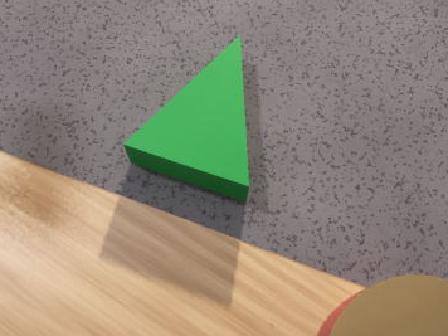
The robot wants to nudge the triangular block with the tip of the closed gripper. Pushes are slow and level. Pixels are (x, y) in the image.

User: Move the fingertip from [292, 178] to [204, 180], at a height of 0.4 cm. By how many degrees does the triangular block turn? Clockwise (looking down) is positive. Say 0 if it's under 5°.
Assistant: 49
